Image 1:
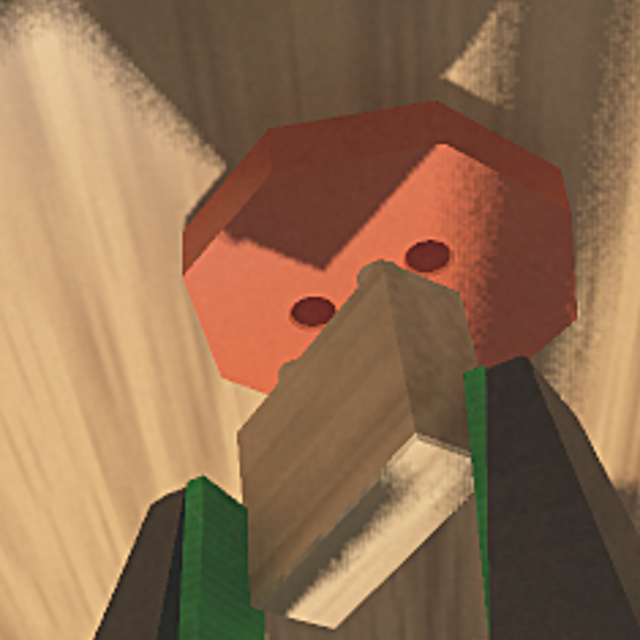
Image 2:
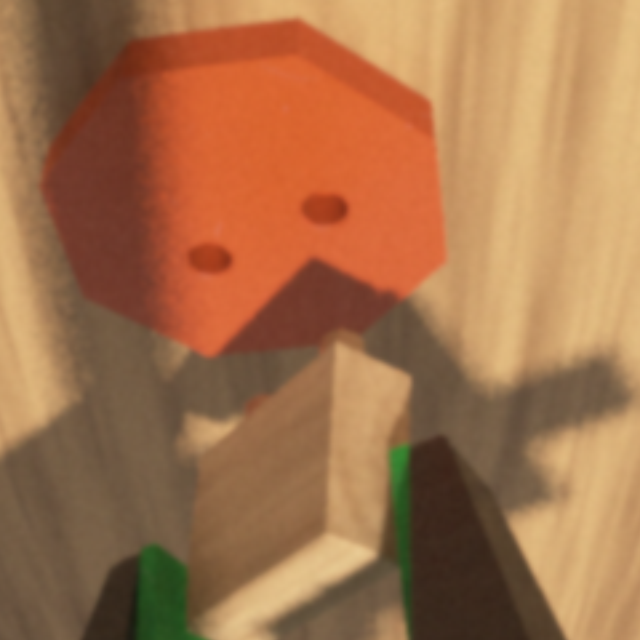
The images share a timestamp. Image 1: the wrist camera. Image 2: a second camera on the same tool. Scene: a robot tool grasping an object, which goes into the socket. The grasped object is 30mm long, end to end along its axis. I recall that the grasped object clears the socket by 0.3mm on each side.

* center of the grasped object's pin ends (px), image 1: (337, 323)
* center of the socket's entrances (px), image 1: (370, 286)
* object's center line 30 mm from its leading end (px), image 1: (372, 539)
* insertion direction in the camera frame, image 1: [-0.12, -0.78, 0.61]
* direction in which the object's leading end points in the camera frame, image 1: [-0.16, -0.73, 0.66]
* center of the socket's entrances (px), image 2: (265, 236)
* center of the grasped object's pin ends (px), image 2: (302, 373)
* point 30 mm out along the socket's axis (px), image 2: (254, 432)
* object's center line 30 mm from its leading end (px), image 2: (286, 600)
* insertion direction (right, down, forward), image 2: [-0.02, -0.81, 0.58]
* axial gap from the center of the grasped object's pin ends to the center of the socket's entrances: 13.9 mm
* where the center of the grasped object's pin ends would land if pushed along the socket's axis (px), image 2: (304, 290)
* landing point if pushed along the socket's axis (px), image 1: (329, 234)
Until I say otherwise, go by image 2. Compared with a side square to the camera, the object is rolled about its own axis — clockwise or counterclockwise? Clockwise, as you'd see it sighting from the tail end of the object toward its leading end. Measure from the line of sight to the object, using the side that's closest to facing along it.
clockwise
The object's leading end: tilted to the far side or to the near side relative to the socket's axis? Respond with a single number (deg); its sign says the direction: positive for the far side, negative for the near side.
-4.0
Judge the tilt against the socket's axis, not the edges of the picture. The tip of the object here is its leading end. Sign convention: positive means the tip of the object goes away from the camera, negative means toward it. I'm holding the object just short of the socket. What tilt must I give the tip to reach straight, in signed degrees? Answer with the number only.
4.0
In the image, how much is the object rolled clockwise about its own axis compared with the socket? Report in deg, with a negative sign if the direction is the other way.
-24.5
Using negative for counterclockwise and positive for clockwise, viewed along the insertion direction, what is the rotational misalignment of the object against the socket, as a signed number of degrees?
-24.5°
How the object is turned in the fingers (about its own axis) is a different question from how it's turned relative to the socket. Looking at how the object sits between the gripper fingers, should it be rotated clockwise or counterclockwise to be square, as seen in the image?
Clockwise
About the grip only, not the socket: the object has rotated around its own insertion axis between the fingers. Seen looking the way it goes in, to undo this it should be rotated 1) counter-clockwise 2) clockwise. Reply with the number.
2
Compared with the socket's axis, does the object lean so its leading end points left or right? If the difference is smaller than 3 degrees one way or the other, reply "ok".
ok
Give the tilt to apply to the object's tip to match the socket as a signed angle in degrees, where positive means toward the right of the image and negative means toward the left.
-2.2°
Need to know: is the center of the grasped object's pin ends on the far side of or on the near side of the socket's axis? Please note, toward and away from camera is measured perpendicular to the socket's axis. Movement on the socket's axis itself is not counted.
far side
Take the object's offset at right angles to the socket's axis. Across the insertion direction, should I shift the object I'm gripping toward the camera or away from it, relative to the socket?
I should shift it toward the camera.
